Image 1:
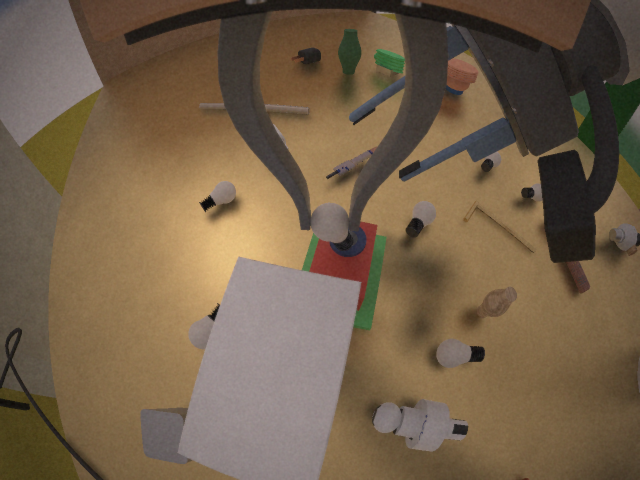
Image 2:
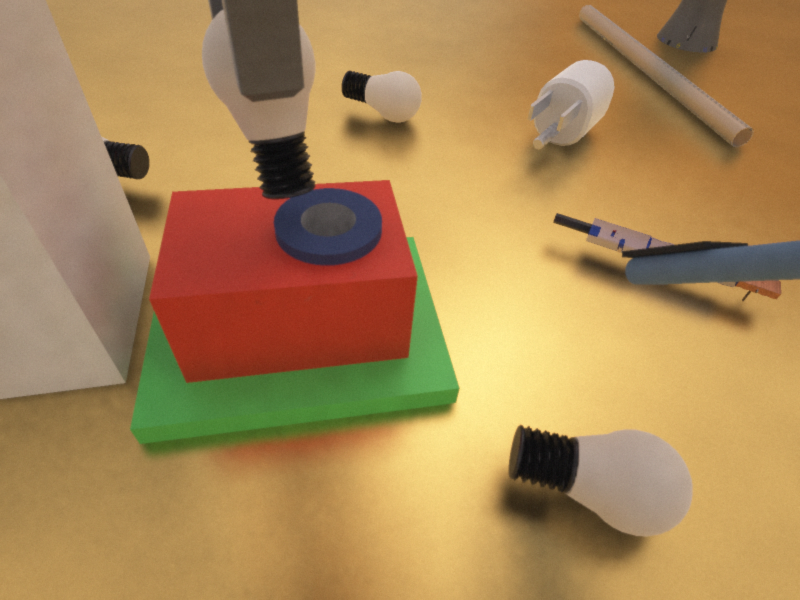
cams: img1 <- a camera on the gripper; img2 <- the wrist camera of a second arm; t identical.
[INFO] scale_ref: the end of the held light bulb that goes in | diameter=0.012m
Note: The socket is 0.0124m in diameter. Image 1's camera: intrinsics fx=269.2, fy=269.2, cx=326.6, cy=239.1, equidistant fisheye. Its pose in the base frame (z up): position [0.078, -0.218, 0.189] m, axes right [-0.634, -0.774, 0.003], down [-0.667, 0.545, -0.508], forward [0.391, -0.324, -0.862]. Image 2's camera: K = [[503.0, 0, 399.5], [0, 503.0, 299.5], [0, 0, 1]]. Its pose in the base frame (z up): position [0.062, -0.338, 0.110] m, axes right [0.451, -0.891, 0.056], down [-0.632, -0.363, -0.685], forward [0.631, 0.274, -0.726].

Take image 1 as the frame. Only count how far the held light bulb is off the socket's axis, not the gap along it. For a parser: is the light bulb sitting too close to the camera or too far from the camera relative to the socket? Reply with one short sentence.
It is too close to the camera.
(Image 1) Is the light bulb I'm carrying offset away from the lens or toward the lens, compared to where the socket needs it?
It's offset toward the lens.
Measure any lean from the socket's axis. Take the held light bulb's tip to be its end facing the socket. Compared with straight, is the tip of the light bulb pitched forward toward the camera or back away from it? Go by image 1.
The tip is pitched back away from the camera.
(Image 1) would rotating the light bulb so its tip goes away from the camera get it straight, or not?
no
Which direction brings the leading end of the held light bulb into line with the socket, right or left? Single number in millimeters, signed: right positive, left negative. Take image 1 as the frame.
2
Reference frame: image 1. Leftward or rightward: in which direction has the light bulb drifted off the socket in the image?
Leftward
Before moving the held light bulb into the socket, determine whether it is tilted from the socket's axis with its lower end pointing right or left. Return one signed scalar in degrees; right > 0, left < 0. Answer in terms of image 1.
21.3
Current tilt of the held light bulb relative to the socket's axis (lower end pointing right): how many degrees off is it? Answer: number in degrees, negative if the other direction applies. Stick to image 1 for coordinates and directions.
21.3
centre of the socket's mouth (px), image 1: x=348, y=238
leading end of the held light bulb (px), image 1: x=344, y=242
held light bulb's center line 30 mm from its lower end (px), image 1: x=326, y=217
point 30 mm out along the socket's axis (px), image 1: x=351, y=210
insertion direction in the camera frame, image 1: [0.00, 0.51, 0.86]
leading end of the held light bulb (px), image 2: x=289, y=191
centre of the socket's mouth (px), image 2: x=328, y=219
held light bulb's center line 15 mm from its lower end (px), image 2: x=272, y=118
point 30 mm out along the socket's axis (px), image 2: x=320, y=87
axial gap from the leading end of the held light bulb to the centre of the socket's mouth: 7 mm
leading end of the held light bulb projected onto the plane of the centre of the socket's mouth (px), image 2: x=292, y=218
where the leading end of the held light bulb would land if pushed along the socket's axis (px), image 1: x=344, y=248
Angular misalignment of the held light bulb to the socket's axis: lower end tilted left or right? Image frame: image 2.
right
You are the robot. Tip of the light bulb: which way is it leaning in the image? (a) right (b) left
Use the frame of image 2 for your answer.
a
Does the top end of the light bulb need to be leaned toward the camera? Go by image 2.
Yes
